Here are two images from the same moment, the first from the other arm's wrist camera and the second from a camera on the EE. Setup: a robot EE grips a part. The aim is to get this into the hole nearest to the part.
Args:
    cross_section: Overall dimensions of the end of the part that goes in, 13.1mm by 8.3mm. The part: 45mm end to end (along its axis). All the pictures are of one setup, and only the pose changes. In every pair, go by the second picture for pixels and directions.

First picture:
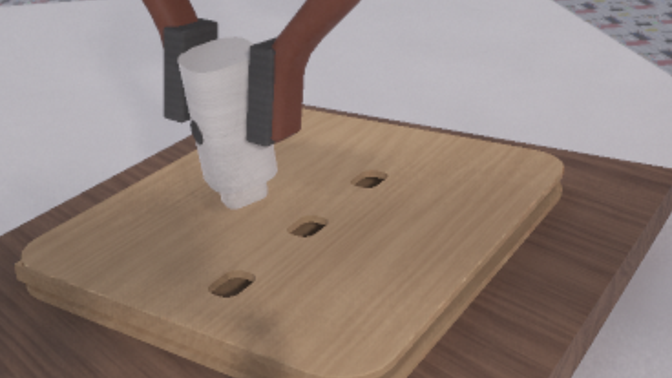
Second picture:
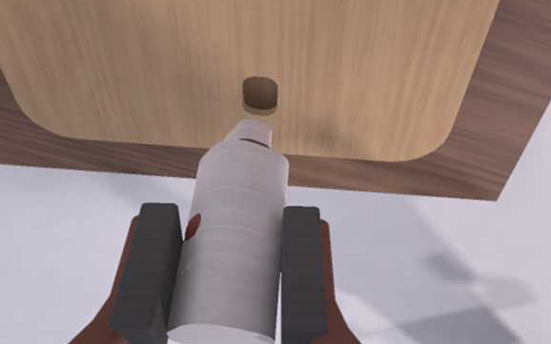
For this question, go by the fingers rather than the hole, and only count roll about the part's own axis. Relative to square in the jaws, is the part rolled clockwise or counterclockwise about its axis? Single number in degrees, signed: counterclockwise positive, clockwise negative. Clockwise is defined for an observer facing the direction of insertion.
-28.6

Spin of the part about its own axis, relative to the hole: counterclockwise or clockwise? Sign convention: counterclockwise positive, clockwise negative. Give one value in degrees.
-29.4

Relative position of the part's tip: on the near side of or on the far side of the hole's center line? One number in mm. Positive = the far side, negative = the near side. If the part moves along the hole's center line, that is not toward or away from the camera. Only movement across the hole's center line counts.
-9.4

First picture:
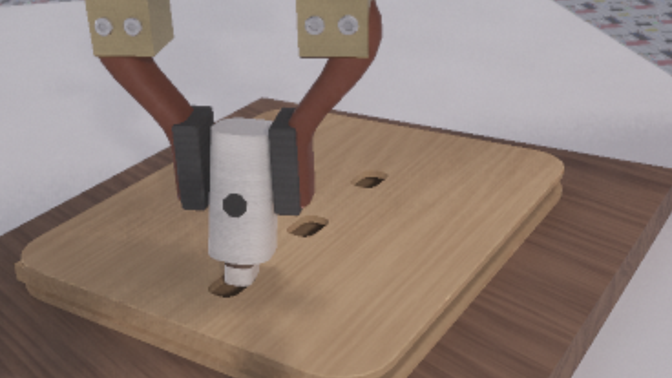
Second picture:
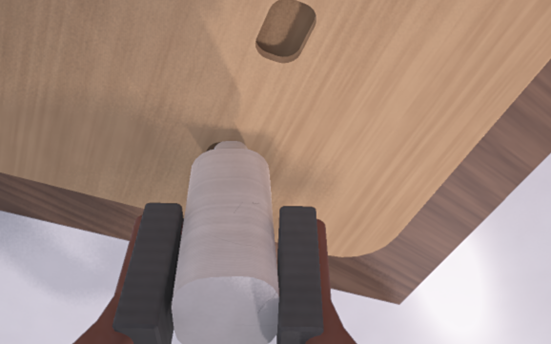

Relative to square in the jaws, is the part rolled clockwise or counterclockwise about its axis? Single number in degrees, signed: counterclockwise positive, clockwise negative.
0.3

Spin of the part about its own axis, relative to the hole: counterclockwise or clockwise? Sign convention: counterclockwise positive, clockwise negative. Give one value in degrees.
20.7

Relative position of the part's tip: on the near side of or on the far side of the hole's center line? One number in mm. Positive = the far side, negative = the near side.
-2.3
